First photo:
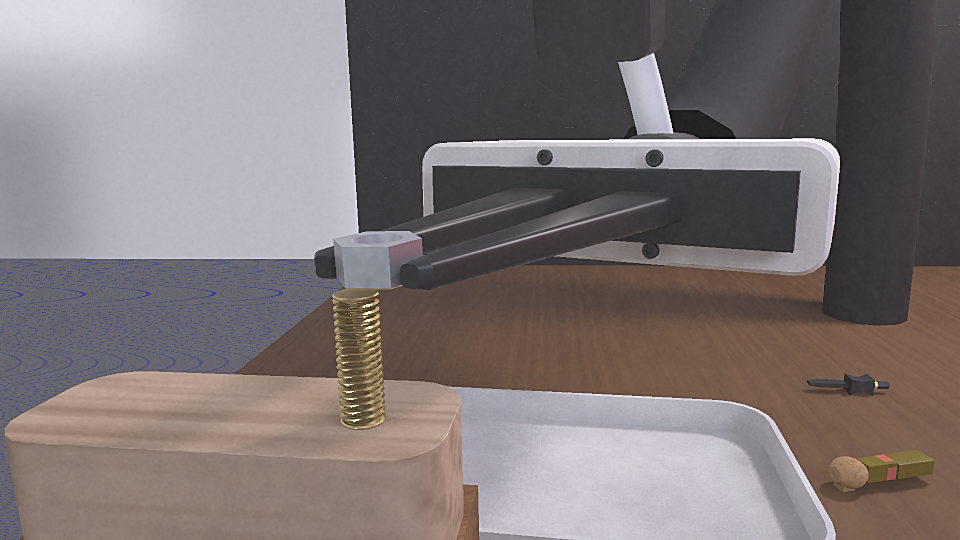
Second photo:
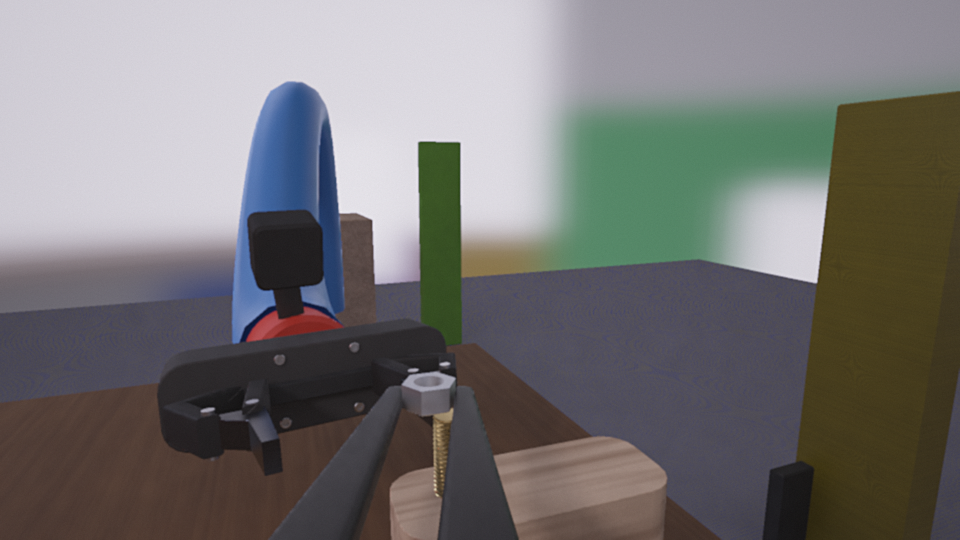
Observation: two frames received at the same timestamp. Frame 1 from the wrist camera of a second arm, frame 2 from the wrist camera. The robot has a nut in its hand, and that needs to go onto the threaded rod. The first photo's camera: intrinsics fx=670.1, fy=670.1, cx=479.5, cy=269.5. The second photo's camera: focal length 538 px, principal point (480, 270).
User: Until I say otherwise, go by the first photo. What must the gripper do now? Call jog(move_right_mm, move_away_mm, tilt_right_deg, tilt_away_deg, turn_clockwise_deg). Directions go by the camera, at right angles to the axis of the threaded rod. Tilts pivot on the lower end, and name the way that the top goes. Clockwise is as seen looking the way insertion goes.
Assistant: jog(-4.1, 2.7, 1, 1, 0)
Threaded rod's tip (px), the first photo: (355, 293)
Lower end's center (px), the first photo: (380, 279)
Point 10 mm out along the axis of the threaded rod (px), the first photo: (351, 234)
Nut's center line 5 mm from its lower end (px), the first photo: (377, 249)
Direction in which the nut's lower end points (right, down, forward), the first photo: [0.04, 0.97, 0.24]
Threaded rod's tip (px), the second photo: (447, 414)
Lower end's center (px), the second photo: (429, 405)
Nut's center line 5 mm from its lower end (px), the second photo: (429, 387)
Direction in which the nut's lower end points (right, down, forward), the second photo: [0.00, 0.99, 0.15]
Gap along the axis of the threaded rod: 2.7 mm
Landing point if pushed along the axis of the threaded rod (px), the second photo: (429, 414)
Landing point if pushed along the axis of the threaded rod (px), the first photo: (380, 295)
